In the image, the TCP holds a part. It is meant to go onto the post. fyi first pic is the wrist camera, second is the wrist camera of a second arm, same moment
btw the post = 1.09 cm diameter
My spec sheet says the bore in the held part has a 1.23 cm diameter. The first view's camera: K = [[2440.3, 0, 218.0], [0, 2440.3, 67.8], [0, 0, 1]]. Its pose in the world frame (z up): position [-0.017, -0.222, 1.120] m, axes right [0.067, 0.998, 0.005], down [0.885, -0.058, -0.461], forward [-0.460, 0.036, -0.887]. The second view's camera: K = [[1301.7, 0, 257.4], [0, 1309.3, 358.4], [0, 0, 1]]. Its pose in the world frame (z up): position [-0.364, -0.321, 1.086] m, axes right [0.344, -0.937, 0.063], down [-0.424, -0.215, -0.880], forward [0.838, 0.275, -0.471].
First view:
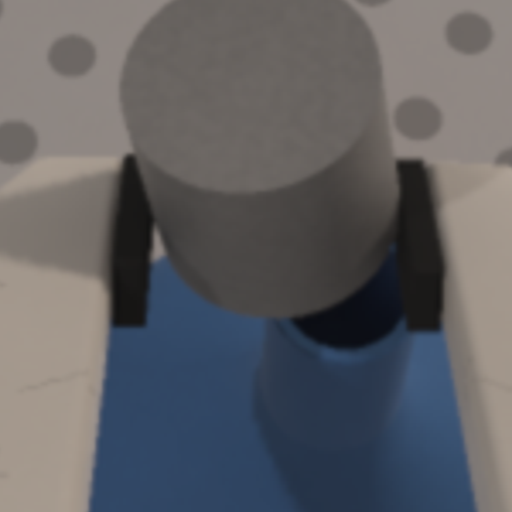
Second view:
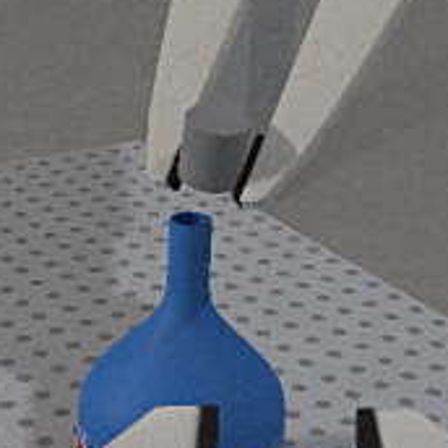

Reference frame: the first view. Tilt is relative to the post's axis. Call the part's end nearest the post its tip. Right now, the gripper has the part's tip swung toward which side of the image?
Right

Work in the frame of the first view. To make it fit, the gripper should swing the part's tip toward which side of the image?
Left

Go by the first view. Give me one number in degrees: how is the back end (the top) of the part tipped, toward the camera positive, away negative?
-6°

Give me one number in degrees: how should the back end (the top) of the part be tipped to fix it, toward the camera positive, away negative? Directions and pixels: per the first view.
+6°
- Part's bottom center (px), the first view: [279, 212]
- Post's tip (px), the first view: [344, 289]
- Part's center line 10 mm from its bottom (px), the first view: [261, 130]
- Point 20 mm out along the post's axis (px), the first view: [361, 167]
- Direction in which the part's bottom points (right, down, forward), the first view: [0.13, 0.56, 0.82]
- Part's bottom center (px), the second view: [209, 177]
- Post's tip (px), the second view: [190, 219]
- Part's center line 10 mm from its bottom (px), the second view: [214, 140]
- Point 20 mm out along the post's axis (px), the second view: [194, 142]
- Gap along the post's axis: 12.3 mm
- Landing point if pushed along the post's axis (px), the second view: [207, 223]
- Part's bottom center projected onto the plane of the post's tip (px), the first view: [274, 284]
